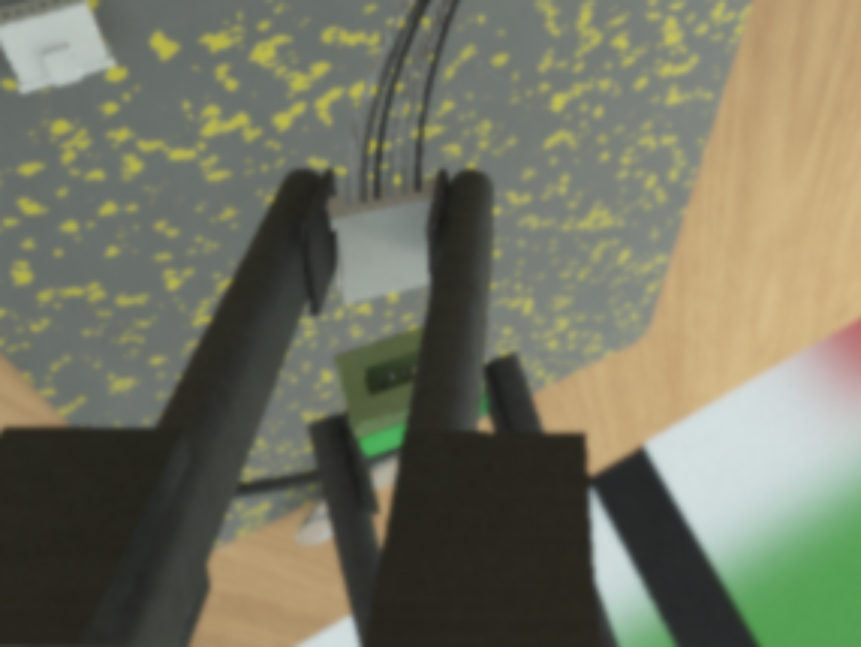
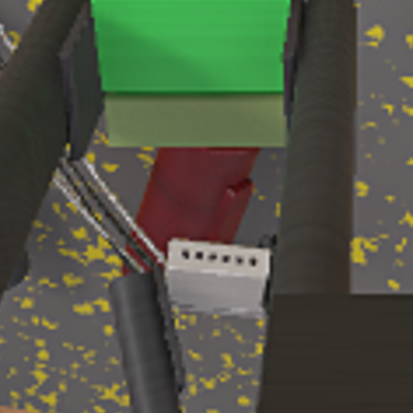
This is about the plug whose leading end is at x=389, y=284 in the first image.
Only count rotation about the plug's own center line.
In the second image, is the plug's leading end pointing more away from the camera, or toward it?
toward
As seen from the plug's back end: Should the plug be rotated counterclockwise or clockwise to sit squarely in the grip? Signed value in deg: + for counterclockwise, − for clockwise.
-21
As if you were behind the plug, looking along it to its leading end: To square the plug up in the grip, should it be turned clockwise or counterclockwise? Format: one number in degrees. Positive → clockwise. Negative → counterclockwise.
21
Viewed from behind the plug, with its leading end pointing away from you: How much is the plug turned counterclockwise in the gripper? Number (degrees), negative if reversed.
21
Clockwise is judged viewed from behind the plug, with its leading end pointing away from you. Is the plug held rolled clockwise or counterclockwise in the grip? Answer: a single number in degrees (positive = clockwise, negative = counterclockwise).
-21
